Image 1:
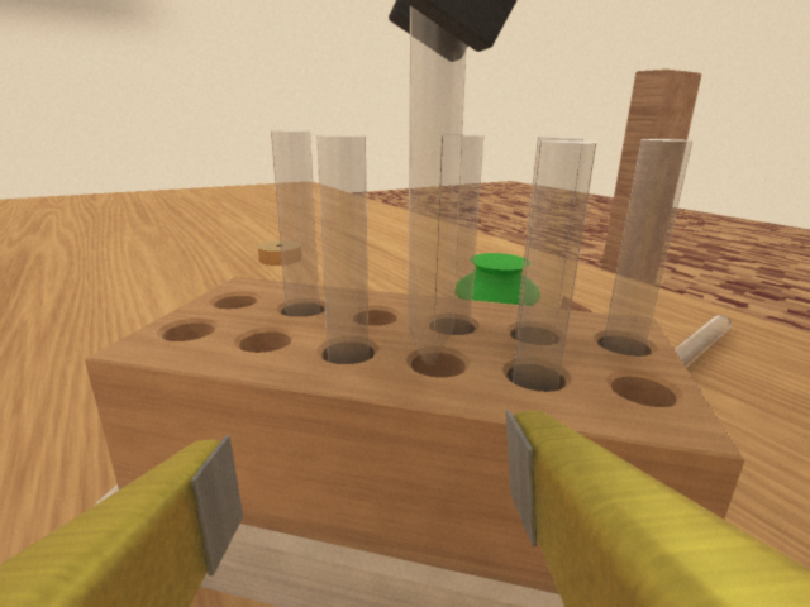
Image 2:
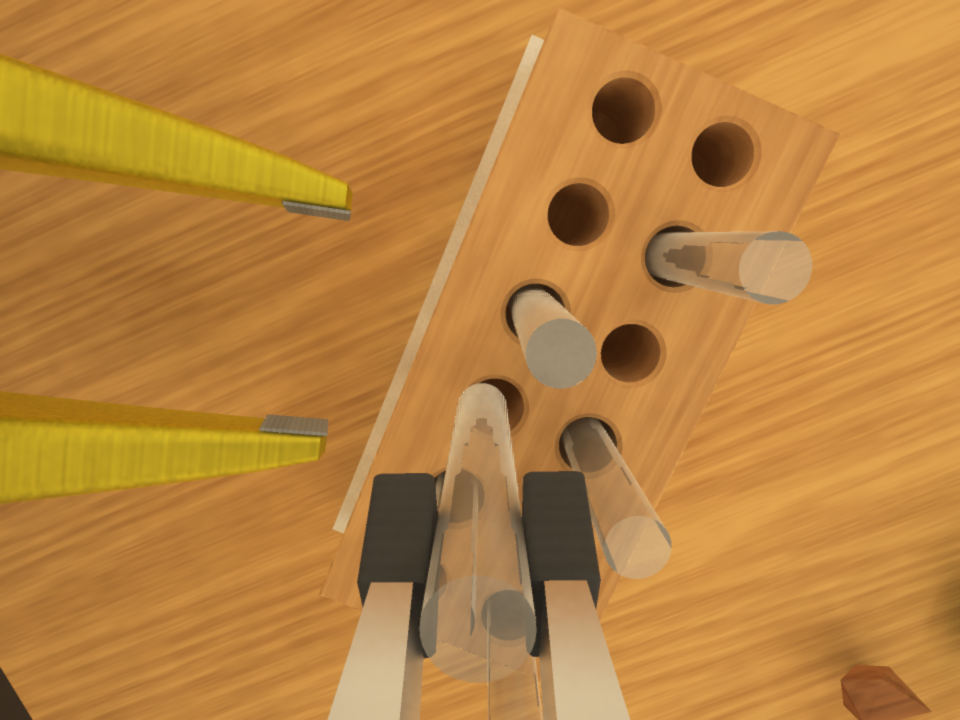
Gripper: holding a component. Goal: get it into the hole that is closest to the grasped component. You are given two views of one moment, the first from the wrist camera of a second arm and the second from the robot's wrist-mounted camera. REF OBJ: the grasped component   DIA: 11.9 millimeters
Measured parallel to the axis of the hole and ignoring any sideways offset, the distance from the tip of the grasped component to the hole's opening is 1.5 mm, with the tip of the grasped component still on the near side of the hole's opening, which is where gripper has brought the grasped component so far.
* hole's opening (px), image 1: (438, 361)
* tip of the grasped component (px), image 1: (429, 362)
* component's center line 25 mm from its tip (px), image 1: (432, 274)
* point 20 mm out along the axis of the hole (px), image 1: (441, 293)
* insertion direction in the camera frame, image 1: [-0.02, 0.93, 0.37]
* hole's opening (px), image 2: (494, 408)
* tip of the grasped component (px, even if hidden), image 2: (482, 397)
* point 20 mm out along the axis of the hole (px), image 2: (496, 430)
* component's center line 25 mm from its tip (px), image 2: (481, 423)
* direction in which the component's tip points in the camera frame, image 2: [0.01, -0.17, 0.99]
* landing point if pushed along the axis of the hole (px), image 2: (482, 396)
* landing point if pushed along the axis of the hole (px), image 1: (429, 367)
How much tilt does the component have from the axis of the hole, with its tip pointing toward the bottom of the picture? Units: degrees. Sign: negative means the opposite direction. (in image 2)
1
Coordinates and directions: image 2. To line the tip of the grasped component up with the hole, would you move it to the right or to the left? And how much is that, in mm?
3.3 mm right
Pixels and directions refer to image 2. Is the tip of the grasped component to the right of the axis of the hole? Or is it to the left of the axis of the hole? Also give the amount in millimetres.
3.3 mm left
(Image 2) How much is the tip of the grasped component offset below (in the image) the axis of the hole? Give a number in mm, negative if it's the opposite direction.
-3.1
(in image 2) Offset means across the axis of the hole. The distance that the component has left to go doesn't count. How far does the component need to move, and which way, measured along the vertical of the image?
3.1 mm toward the bottom
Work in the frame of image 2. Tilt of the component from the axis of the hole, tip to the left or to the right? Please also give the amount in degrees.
0°
